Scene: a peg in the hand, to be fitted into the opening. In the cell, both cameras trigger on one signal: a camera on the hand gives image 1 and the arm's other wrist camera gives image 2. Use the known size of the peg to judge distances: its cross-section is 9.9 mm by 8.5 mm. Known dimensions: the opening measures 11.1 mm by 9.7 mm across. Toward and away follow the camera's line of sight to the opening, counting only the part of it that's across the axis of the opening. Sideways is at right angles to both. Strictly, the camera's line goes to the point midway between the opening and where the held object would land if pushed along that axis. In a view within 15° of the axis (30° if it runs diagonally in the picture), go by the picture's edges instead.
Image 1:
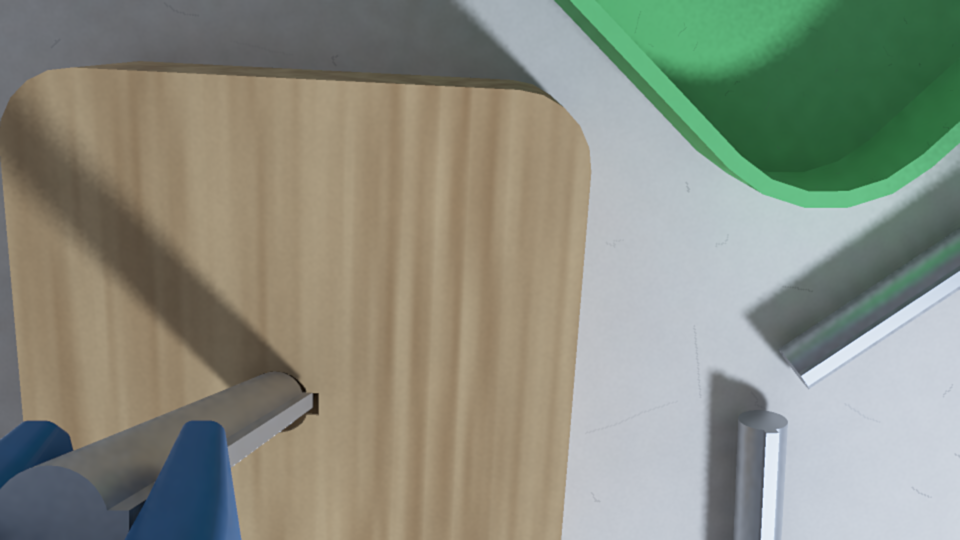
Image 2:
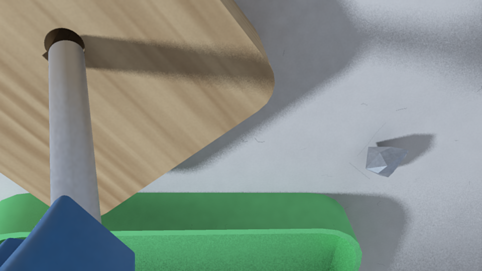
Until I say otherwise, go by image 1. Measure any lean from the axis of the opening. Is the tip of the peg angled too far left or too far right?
Too far right
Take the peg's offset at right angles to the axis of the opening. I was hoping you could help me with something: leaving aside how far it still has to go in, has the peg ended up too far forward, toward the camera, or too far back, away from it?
forward
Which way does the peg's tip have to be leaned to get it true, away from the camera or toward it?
Toward
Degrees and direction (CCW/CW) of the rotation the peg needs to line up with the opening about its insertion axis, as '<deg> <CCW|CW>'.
3 CW
